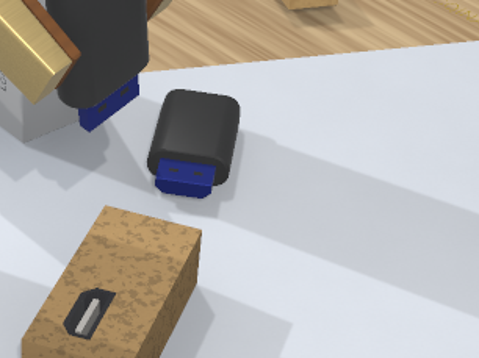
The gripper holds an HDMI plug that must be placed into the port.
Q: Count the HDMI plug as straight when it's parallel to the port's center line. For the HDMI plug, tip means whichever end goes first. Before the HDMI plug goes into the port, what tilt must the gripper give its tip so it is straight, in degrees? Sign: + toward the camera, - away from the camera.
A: +14°

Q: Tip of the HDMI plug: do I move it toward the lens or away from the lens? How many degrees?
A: Toward the lens, 14°

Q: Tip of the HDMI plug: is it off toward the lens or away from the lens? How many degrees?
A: Away from the lens, 14°

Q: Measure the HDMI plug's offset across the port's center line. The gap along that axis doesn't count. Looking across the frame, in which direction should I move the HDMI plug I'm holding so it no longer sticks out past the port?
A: To the left.

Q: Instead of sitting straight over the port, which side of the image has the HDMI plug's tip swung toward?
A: Right

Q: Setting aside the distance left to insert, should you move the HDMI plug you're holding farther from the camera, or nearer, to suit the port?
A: Nearer

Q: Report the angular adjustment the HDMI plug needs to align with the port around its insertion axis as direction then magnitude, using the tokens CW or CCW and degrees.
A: CCW 26
